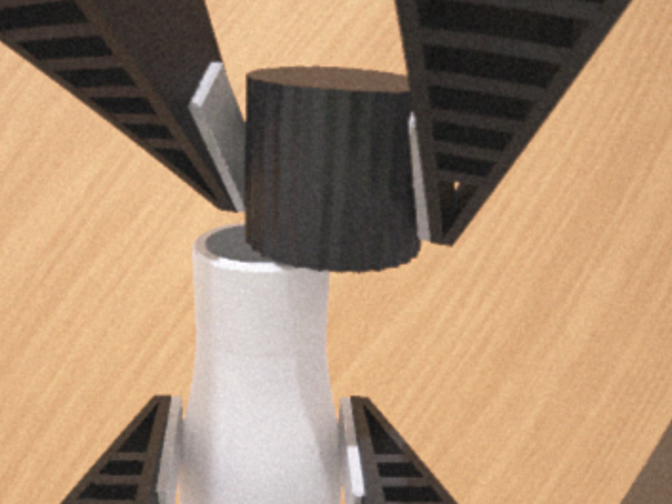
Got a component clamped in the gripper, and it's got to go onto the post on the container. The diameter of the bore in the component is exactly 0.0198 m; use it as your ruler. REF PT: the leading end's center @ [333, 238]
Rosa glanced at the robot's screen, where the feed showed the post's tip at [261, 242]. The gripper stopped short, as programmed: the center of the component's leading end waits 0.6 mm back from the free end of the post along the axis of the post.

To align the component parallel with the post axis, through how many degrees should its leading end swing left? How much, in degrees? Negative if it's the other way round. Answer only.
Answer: -1
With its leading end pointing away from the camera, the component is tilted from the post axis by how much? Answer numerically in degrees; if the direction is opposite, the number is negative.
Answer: 0
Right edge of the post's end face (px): [331, 244]
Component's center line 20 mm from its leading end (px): [341, 95]
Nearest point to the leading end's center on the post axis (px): [261, 238]
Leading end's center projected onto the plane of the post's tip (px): [332, 242]
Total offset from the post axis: 9.8 mm
